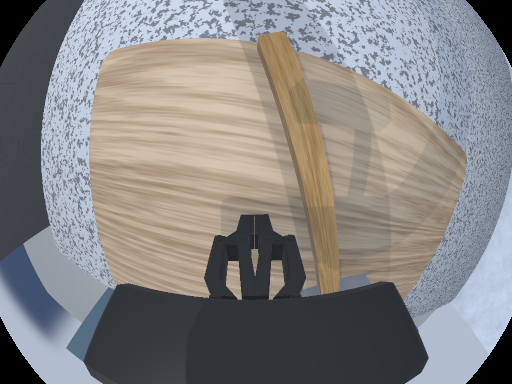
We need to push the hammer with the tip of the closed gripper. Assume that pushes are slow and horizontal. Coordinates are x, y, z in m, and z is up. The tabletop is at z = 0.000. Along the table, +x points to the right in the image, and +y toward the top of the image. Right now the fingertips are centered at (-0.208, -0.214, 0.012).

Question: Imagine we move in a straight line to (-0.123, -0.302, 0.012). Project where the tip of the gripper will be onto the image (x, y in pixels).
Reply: (331, 287)

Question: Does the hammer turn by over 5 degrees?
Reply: Yes
